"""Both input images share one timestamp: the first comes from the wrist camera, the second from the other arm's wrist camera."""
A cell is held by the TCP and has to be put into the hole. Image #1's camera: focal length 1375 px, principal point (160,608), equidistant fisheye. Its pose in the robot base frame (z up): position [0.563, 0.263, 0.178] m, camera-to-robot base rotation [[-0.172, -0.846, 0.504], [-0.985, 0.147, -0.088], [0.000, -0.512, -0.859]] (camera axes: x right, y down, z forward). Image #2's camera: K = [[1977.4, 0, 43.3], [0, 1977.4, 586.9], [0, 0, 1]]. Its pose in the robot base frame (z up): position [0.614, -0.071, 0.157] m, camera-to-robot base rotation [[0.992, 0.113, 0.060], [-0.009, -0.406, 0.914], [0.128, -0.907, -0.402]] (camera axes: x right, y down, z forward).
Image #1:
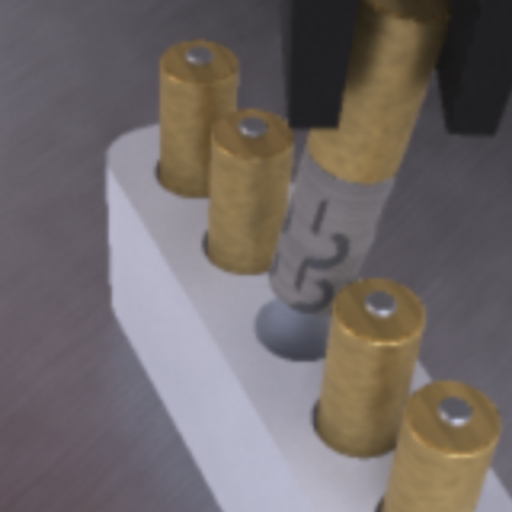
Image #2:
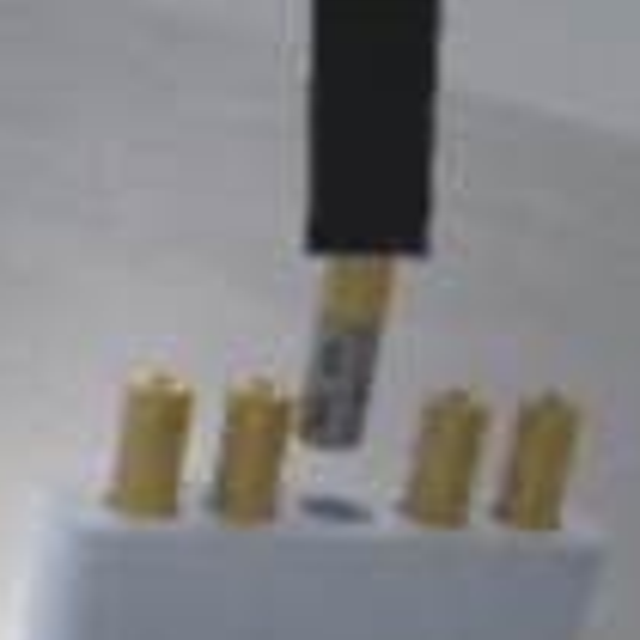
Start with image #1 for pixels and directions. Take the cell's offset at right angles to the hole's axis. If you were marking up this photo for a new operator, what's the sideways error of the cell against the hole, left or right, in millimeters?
Right, 1 mm

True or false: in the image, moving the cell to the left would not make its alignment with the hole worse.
True

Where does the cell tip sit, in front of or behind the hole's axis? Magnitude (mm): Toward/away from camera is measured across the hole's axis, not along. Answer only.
in front, 4 mm

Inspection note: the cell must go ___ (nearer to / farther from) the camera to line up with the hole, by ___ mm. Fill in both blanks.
Farther from, 4 mm

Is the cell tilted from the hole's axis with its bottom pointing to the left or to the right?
left

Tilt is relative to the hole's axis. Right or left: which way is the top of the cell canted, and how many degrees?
Right, 8 degrees
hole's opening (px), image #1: (300,327)
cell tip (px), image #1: (310,286)
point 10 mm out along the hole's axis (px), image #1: (306,273)
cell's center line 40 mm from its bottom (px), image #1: (395,22)
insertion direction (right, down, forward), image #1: [0.00, 0.51, 0.86]
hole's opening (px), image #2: (338,510)
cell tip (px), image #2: (327,437)
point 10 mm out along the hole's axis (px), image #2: (350,452)
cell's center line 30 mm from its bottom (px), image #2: (361,261)
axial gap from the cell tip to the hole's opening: 12 mm
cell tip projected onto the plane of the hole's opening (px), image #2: (314,506)
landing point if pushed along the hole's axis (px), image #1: (302,349)
